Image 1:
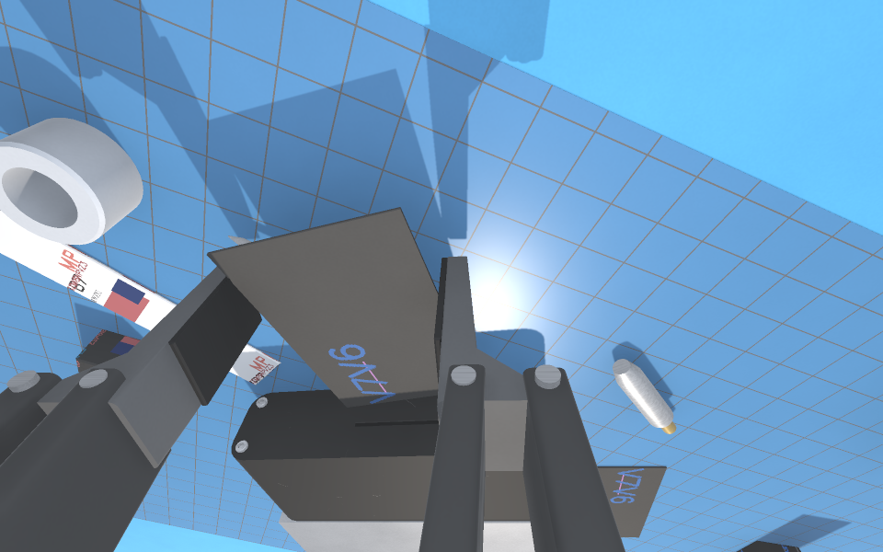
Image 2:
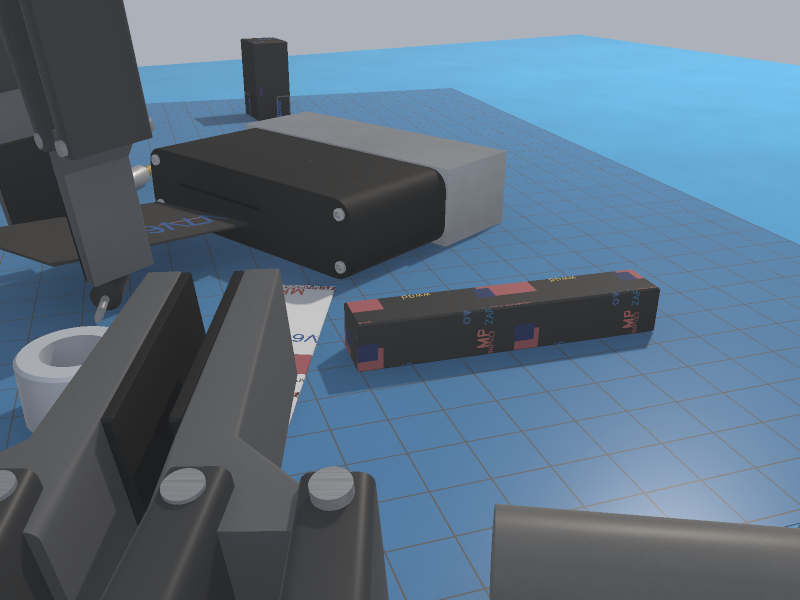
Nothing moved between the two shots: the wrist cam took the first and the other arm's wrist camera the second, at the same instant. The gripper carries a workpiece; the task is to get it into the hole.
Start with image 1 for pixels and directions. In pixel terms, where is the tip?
(411, 398)

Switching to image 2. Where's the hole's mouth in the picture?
(217, 196)

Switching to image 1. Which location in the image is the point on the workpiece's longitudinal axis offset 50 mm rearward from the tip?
(357, 319)

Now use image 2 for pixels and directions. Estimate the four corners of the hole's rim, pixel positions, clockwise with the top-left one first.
(179, 182), (257, 207), (258, 211), (179, 186)

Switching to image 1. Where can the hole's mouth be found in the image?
(421, 422)

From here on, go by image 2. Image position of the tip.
(201, 212)

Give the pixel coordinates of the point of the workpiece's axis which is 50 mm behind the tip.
(97, 231)

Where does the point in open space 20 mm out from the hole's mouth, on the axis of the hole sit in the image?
(177, 207)

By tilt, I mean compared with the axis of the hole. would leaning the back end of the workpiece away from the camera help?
yes

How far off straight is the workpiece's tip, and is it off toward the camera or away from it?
8°, away from the camera

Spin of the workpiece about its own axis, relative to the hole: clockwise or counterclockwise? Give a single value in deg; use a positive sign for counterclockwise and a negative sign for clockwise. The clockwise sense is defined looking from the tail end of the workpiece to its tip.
+2

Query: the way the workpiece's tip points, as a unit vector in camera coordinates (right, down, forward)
[0.56, -0.23, 0.80]

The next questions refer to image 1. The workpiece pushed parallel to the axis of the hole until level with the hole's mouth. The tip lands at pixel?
(416, 412)

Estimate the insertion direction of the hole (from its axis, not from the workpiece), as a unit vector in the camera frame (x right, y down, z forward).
[0.17, 0.77, 0.61]

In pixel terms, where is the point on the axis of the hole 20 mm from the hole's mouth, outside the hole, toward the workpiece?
(410, 391)

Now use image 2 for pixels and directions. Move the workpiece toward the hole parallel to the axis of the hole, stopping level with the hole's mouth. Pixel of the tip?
(221, 207)

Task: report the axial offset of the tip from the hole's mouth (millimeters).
10.0 mm

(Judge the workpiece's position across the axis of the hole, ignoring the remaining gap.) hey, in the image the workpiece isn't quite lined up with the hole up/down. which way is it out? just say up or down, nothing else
down

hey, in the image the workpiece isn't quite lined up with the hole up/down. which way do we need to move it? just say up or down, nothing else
up

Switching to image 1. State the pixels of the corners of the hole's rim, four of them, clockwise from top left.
(357, 422), (488, 417), (488, 421), (356, 426)

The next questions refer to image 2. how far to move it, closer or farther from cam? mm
farther, 0.7 mm

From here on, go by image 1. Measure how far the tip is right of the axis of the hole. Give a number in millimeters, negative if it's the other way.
-0.5

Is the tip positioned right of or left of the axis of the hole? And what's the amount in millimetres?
left, 0.5 mm
